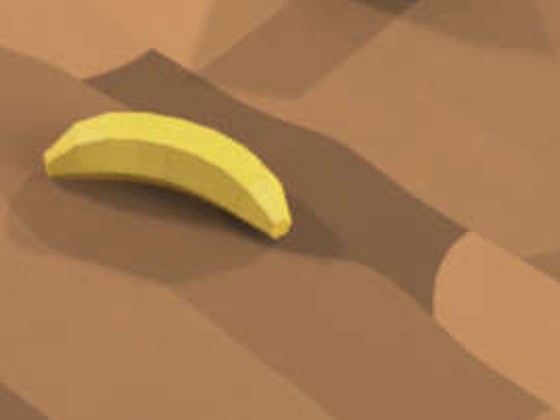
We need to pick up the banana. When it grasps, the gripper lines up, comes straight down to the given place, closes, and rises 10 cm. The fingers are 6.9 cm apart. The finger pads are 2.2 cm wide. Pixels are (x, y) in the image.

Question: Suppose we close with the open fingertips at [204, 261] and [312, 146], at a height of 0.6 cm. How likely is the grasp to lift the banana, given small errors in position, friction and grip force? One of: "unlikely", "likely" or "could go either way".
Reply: likely
